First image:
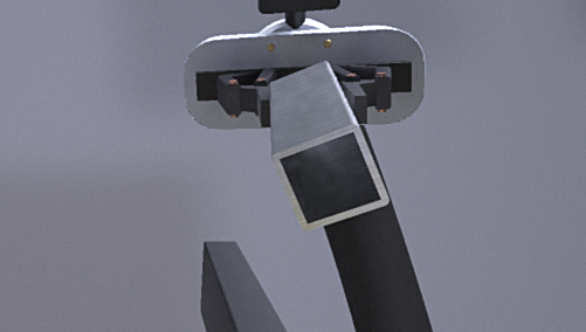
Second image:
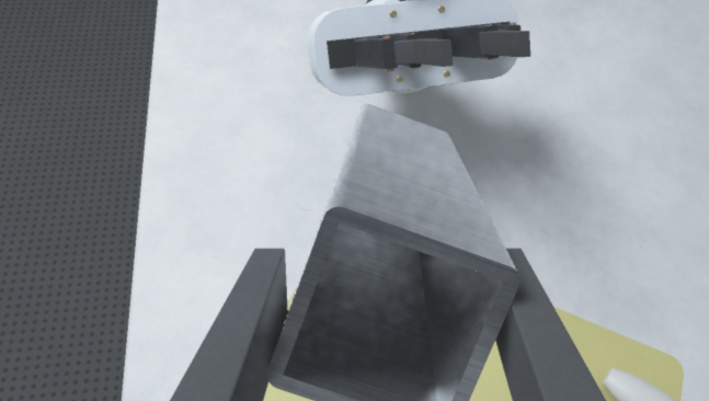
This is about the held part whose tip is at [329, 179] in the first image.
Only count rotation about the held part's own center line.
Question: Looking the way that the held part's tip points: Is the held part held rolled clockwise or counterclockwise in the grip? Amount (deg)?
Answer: 20.3° clockwise

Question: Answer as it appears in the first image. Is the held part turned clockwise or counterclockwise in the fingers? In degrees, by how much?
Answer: 20.3° counterclockwise

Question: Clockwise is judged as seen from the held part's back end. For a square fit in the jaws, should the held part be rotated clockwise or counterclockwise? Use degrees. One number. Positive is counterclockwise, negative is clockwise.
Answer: 20.3

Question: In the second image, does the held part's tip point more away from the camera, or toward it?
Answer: Away
